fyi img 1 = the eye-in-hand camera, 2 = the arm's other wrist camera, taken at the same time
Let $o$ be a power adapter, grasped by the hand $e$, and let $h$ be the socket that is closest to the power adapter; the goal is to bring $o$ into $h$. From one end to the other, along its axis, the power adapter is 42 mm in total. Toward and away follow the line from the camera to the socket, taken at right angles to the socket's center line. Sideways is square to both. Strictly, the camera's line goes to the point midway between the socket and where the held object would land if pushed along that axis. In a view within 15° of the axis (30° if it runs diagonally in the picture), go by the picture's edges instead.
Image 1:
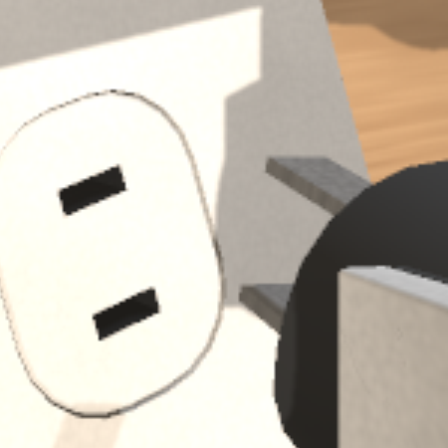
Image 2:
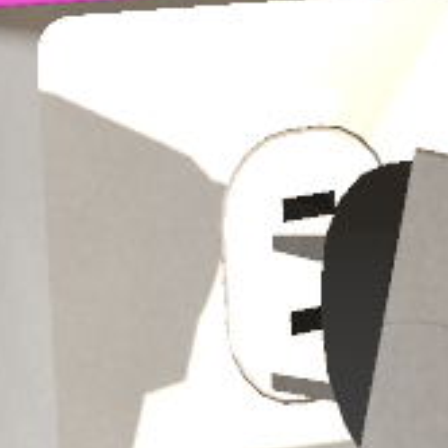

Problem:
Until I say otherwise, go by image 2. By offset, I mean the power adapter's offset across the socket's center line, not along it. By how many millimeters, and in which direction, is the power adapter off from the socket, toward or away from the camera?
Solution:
10.3 mm toward the camera
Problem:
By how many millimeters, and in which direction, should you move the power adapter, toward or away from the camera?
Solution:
10.3 mm away from the camera
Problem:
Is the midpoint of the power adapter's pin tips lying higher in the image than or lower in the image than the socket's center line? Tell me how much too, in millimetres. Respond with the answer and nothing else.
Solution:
5.9 mm lower
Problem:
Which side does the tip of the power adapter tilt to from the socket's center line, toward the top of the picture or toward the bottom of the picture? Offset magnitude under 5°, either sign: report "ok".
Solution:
Down
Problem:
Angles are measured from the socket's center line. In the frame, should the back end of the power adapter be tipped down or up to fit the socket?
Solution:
down
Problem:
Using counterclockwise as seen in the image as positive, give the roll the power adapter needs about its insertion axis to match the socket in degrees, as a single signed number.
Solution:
19
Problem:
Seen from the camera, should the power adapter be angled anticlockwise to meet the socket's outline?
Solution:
Yes
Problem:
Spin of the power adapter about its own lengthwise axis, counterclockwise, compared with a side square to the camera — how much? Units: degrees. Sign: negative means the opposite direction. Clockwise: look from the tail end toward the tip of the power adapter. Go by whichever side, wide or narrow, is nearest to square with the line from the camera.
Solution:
-5
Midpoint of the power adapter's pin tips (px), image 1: [278, 226]
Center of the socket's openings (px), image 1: [109, 251]
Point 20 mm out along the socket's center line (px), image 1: [253, 308]
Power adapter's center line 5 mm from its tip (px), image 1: [316, 253]
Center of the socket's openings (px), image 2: [313, 262]
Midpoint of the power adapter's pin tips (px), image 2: [293, 315]
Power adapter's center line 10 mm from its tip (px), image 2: [376, 322]
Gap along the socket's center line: 10.5 mm
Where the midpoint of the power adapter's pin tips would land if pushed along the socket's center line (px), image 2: [226, 281]
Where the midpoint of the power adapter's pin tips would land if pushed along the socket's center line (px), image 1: [203, 205]
